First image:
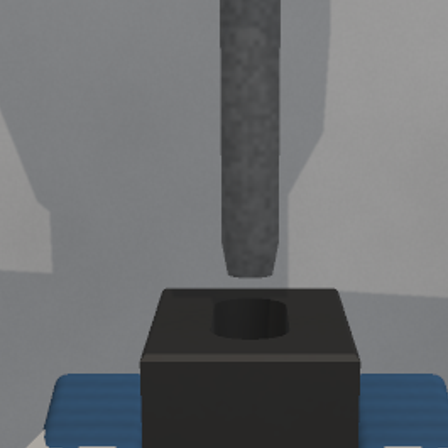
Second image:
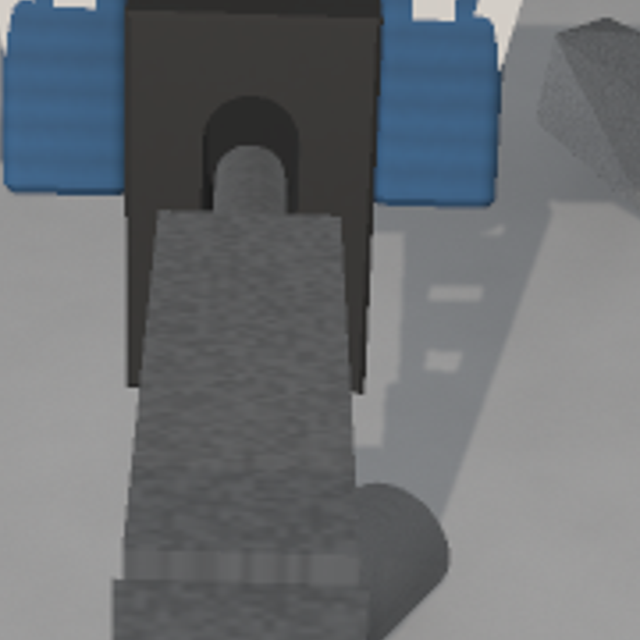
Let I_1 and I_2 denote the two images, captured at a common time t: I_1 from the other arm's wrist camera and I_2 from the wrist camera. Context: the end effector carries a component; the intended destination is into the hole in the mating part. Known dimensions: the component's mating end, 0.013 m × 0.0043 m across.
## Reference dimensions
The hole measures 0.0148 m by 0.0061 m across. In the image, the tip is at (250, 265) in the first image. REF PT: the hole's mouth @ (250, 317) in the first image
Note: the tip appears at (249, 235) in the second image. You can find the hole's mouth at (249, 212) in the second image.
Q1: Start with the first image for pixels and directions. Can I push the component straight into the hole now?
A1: Yes. It's lined up and straight, so push it straight in.
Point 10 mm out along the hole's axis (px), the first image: (250, 191)
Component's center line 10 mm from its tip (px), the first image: (250, 135)
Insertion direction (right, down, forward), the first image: [0.00, 0.94, 0.35]
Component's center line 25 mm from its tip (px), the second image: (245, 396)
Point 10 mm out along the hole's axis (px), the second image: (248, 269)
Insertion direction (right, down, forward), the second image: [-0.02, -0.56, 0.83]
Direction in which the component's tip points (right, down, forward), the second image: [-0.02, -0.56, 0.83]
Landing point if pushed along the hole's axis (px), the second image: (249, 212)
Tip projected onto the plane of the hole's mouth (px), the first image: (250, 317)
